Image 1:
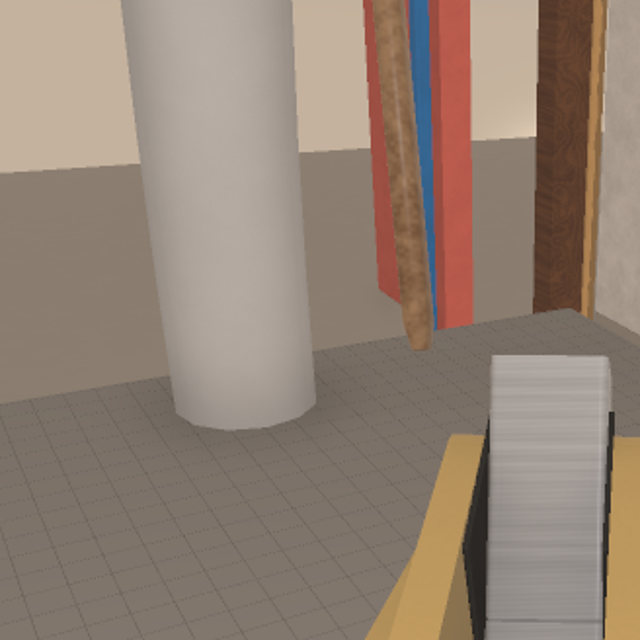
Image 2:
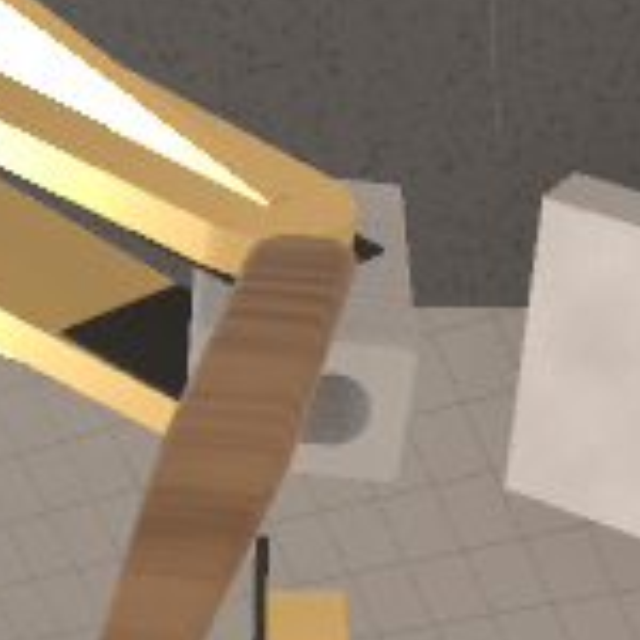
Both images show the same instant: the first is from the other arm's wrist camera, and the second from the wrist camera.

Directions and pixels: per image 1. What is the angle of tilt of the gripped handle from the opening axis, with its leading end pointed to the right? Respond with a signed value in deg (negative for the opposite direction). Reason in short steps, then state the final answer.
Leading end at [421, 350]
30 mm back along its center line: [402, 141]
If it were straight, that would be at [426, 150]
The difference has a component of 22.6 px to the left
At about 6.93 px/mm, that's 22.6 / 6.93 = 3.3 mm
Its tail end leans asin(3.3 / 30) = 6° that way, so its leading end points to the right
Answer: 6
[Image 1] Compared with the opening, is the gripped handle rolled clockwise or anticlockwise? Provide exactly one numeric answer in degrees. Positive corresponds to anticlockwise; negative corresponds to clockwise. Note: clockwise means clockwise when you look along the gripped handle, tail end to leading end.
5
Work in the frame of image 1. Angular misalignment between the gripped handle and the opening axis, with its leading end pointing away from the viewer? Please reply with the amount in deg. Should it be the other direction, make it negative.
8
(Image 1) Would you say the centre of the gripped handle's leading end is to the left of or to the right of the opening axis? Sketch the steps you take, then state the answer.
Leading end at [421, 350], opening at [555, 369]
Gap along the axis ≈ 2.4 mm
Pushed straight in, it lands at [421, 366]
Its miss has a component of 134.7 px to the left
Scale that way ≈ 6.82 px/mm
Offset = 134.7 / 6.82 = 19.8 mm
Answer: left
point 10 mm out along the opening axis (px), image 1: [556, 302]
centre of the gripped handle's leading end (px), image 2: [308, 246]
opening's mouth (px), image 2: [297, 406]
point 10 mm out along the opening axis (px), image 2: [298, 456]
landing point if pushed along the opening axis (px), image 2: [308, 235]
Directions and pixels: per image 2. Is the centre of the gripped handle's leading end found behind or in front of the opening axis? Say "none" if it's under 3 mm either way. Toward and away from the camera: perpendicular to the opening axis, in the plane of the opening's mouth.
in front
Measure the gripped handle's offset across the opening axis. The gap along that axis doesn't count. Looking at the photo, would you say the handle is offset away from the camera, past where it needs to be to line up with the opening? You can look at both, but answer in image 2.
No
